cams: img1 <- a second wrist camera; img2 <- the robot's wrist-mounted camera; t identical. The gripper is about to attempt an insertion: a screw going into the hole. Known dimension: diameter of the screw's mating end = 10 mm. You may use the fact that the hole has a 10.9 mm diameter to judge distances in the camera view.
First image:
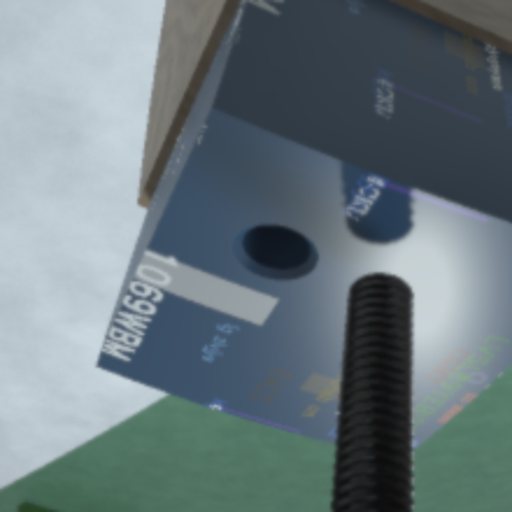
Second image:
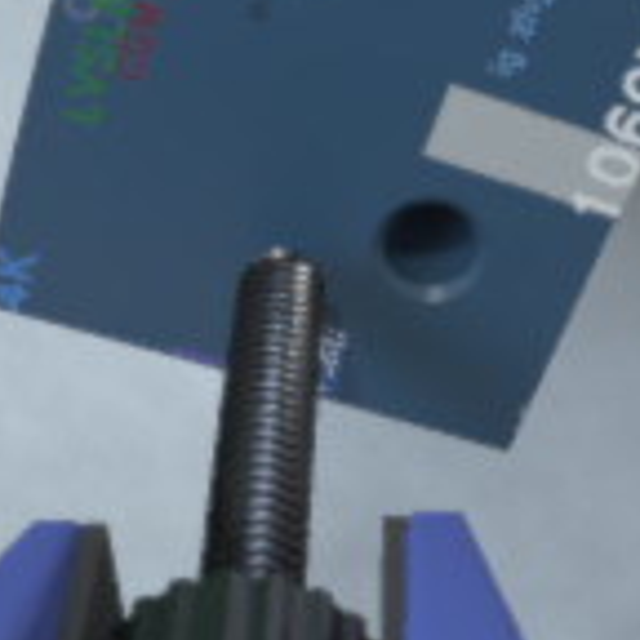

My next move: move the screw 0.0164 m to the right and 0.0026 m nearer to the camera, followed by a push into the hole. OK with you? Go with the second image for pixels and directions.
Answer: Not yet. Swing the screw's rear end 6.3° nearer to the camera, pivoting on its tip. Then make that move, and slide it straight in.

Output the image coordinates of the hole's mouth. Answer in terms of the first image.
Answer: (275,253)

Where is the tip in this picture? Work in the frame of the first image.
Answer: (380,293)

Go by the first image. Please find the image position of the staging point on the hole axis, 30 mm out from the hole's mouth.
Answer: (248,417)

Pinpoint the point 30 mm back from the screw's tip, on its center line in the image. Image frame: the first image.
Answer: (374,457)

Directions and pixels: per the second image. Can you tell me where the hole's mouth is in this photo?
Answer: (430,249)

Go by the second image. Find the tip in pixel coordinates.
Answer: (281,284)

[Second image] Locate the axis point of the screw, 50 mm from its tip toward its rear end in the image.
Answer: (250,607)

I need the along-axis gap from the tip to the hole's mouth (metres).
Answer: 0.0064 m

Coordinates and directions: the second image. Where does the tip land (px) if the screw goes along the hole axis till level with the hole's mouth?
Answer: (285,259)

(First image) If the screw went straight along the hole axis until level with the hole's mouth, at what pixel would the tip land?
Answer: (382,262)

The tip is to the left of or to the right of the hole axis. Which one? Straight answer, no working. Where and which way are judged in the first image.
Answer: right

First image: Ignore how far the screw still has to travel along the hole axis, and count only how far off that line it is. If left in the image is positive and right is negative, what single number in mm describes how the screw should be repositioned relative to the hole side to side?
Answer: +16.6 mm

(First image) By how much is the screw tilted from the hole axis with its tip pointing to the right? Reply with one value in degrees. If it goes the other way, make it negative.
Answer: 0.7
